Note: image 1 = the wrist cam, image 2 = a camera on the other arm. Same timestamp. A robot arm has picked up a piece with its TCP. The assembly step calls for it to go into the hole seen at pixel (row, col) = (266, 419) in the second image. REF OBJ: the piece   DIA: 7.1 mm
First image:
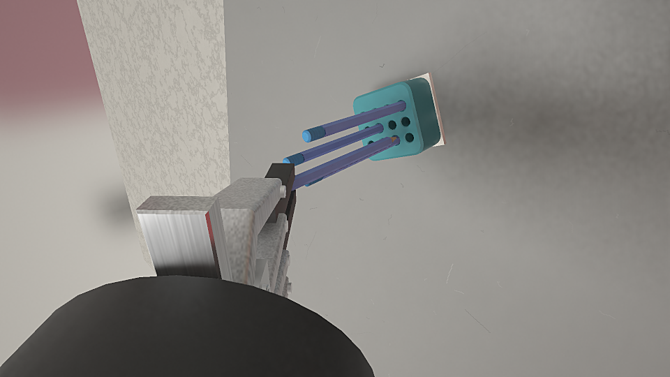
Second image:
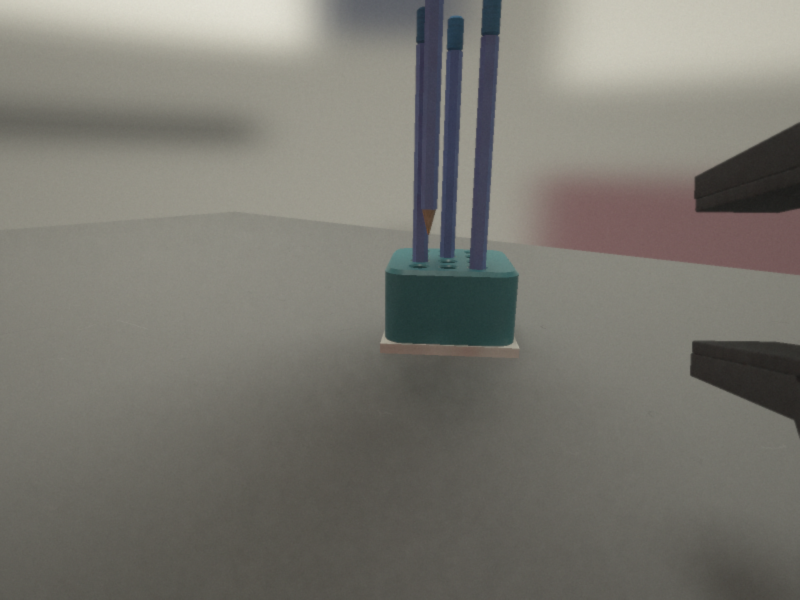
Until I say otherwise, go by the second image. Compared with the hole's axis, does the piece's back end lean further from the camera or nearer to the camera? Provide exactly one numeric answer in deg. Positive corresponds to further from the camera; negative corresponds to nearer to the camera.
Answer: 0.0
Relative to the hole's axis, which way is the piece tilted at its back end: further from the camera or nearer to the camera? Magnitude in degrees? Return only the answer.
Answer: 0.0 degrees
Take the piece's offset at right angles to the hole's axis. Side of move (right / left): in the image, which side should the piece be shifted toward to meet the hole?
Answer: Left
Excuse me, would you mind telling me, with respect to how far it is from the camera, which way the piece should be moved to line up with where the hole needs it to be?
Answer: Nearer the camera
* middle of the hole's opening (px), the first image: [408, 137]
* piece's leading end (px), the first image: [396, 137]
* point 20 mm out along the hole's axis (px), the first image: [395, 144]
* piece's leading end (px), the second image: [428, 234]
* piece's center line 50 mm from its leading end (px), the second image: [431, 111]
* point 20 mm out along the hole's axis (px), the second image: [420, 220]
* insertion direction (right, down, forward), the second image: [-0.01, 0.96, 0.27]
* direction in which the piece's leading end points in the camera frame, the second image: [-0.01, 0.96, 0.27]
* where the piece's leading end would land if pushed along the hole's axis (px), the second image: [427, 265]
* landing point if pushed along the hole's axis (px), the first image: [405, 133]
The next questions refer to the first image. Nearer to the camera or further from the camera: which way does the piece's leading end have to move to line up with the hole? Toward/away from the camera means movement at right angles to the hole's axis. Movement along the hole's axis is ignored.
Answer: nearer
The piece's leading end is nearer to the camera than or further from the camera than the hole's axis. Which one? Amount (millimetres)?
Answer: further, 1.8 mm
